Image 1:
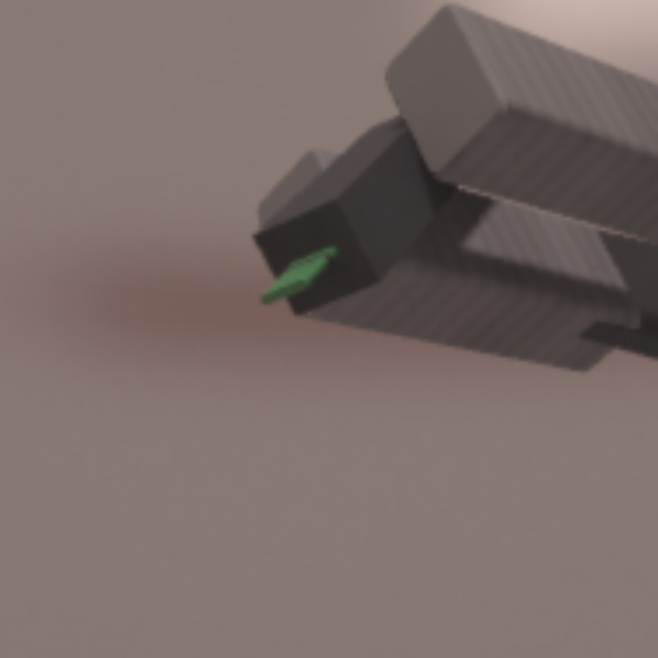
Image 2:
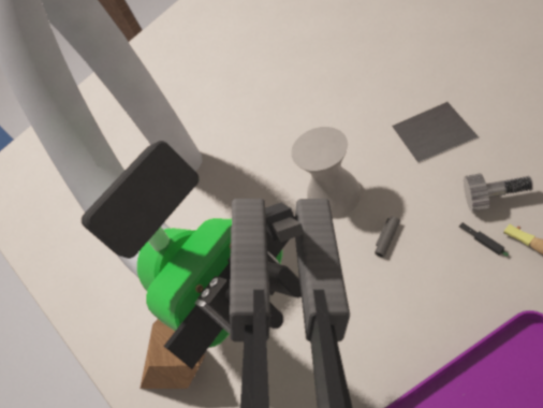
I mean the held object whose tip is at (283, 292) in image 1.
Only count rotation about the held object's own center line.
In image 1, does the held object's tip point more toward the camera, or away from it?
Toward

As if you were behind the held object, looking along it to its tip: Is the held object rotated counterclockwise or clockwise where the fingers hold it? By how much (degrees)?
Counterclockwise, 20°

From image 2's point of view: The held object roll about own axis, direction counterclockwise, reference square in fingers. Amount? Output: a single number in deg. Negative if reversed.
20

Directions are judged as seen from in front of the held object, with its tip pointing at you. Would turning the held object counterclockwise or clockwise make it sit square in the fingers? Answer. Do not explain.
Counterclockwise
